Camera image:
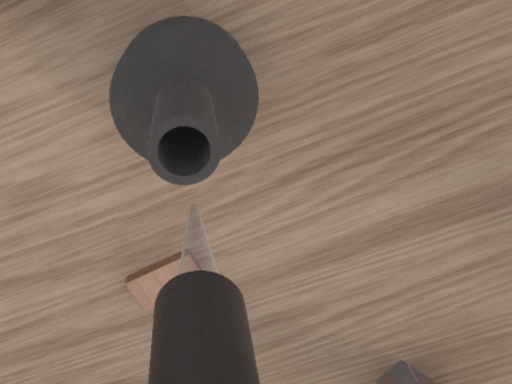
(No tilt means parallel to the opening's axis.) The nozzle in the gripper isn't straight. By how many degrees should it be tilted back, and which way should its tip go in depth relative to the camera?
2°, tip toward the camera

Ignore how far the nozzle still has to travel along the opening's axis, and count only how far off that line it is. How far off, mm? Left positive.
-2.7 mm

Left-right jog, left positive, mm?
2.7 mm

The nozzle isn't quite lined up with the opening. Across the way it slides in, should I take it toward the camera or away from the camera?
toward

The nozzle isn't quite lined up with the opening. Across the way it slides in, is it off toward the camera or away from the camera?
away
